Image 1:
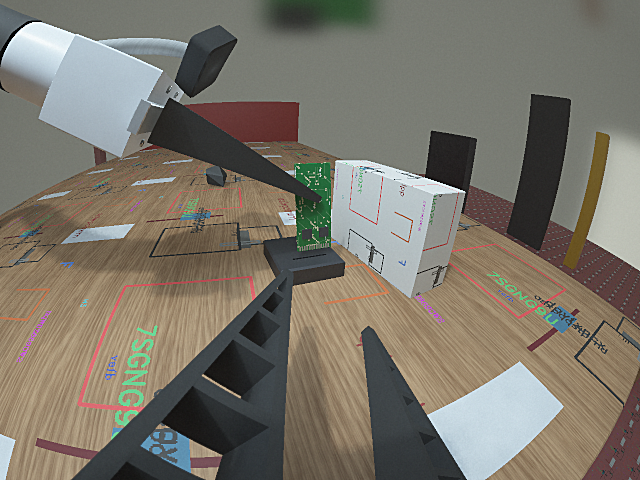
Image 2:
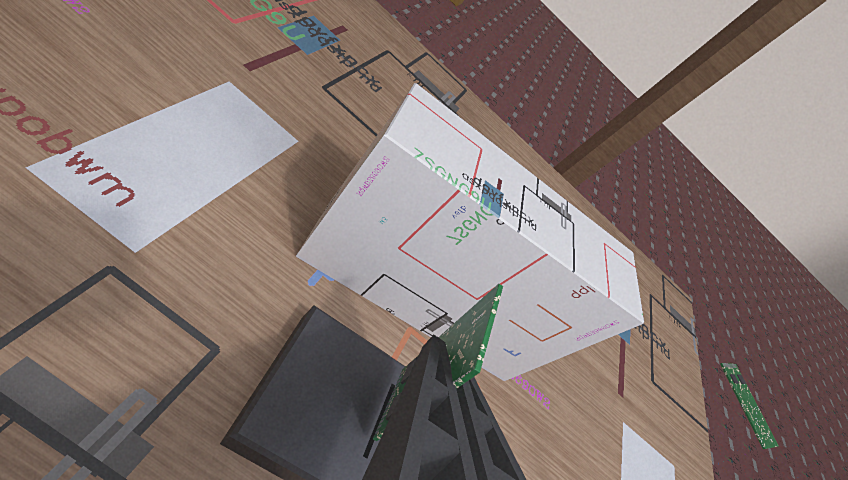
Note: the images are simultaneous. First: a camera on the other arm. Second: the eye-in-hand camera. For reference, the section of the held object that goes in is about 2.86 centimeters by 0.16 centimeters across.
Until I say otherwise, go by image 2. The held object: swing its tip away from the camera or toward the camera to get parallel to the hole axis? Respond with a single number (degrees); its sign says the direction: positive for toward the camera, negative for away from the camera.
6
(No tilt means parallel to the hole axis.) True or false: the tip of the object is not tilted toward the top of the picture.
True
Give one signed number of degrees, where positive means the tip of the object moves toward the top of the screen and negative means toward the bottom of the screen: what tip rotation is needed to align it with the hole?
5
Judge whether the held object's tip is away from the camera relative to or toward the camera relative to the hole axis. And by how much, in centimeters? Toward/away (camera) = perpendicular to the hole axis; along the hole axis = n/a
0.26 cm away
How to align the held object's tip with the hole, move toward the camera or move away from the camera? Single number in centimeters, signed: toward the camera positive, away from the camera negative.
0.26
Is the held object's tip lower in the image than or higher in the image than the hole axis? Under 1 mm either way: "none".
higher
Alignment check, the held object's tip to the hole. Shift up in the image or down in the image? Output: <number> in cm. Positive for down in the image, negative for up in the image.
0.34
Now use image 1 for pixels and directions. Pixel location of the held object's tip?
(314, 249)
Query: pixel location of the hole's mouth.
(309, 256)
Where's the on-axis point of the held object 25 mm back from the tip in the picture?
(313, 218)
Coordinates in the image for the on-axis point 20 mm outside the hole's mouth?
(310, 234)
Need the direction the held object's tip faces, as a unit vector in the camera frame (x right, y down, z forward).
[0.02, 0.95, 0.30]
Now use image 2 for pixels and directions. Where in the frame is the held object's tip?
(390, 403)
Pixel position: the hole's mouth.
(380, 418)
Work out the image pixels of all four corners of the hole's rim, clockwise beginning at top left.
(391, 383), (395, 385), (367, 459), (362, 456)
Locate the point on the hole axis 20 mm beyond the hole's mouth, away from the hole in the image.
(408, 405)
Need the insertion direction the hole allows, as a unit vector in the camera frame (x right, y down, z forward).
[-0.55, 0.50, 0.67]
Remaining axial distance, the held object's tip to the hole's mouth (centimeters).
0.59 cm
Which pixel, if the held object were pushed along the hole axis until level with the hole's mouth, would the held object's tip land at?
(382, 406)
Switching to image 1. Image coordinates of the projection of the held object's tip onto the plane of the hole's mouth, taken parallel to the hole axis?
(314, 255)
